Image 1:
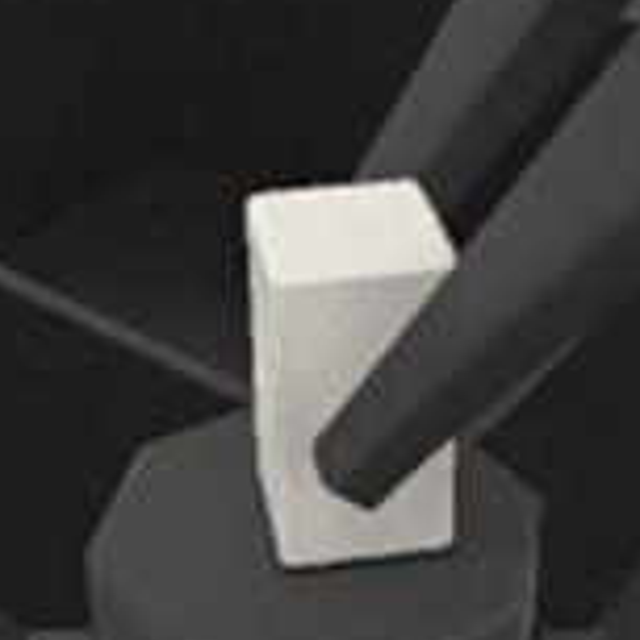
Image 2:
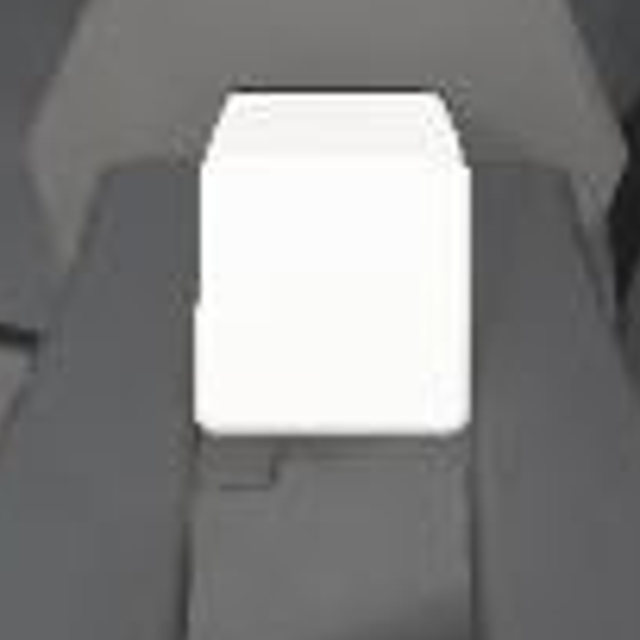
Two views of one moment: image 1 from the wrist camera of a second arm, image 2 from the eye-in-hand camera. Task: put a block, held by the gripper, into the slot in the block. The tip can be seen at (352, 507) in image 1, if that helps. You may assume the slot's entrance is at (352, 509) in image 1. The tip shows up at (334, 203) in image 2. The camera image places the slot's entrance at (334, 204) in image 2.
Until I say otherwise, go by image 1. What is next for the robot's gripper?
It's lined up and straight, so slide it straight in.
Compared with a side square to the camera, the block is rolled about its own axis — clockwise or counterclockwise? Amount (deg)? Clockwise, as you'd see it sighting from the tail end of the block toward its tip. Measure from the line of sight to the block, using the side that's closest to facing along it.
11° counterclockwise
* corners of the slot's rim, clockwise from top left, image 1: (255, 467), (417, 448), (458, 555), (279, 576)
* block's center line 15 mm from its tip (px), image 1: (350, 361)
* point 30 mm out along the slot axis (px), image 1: (352, 199)
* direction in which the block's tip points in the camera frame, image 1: [0.02, 0.88, 0.47]
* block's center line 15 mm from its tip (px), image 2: (333, 249)
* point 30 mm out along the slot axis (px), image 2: (331, 309)
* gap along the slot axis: 0.2 mm
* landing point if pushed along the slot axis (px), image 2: (334, 203)
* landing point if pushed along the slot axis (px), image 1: (352, 509)
